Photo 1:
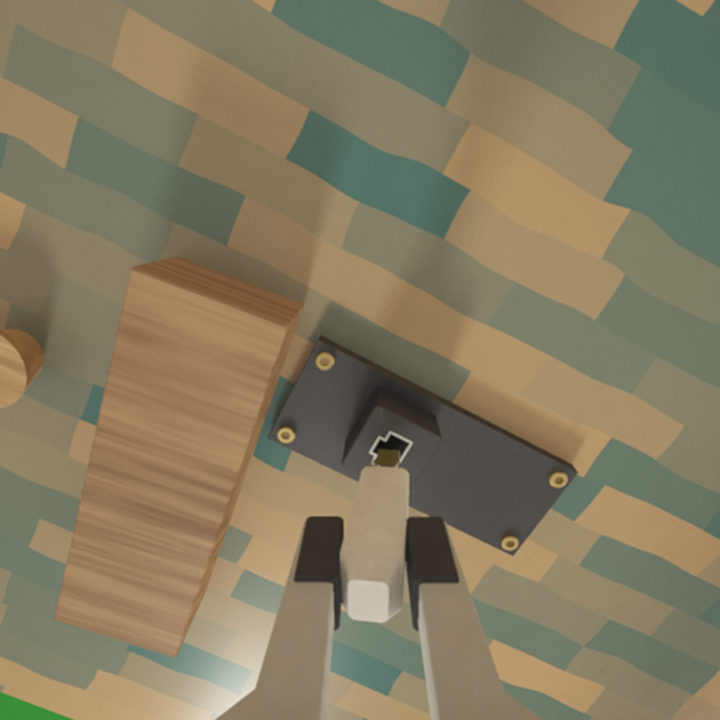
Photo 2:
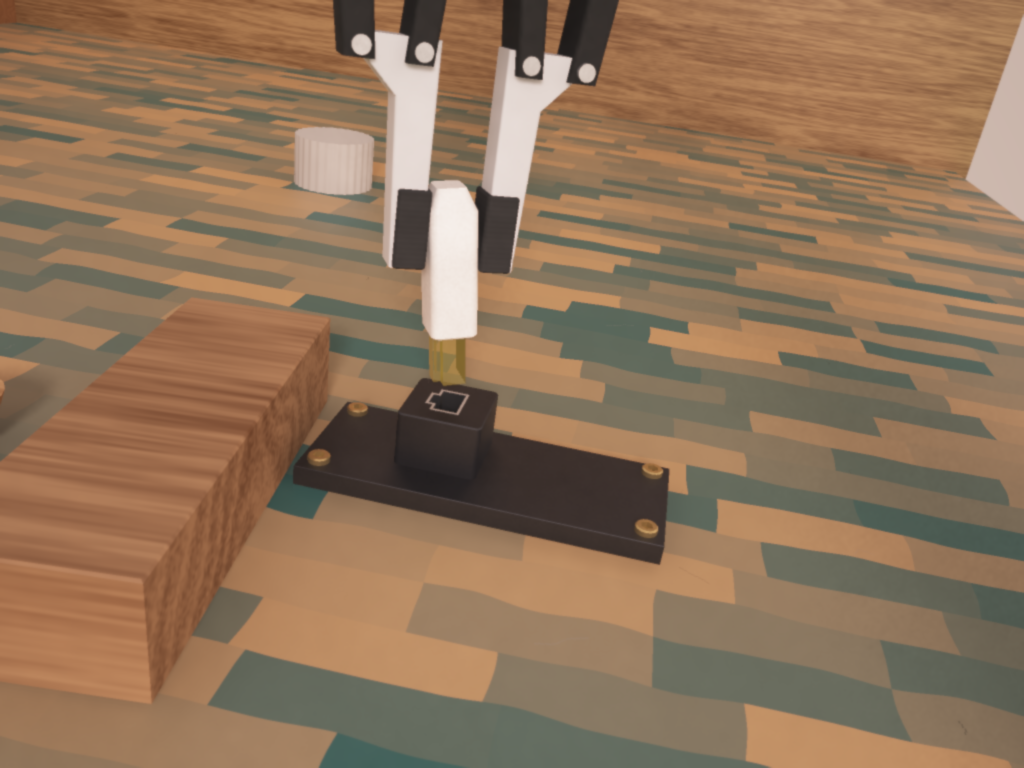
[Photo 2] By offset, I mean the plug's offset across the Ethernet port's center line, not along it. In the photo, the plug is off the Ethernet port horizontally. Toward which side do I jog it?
The right side
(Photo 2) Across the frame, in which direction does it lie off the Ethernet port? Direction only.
left
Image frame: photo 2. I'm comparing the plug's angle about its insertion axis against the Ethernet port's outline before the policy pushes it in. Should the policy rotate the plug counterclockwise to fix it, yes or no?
No.
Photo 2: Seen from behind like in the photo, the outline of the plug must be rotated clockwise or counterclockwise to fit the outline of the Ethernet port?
clockwise
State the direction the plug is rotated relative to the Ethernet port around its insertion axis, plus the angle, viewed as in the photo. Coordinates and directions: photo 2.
counterclockwise, 28.1°
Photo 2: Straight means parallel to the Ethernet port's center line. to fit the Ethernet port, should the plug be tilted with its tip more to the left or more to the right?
left
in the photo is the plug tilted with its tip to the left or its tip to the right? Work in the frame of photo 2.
right
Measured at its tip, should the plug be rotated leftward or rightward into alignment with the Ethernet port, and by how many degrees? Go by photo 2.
Leftward, 5.8°
